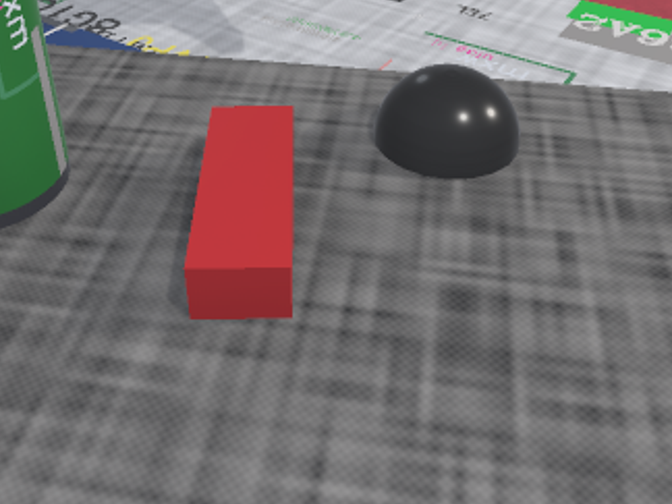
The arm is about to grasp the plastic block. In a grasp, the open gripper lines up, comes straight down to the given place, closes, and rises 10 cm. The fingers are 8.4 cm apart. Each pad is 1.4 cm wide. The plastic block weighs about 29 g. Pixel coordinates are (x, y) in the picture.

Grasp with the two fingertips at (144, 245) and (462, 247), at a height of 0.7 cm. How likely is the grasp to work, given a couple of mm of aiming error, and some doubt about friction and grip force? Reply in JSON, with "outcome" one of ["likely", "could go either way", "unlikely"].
{"outcome": "likely"}
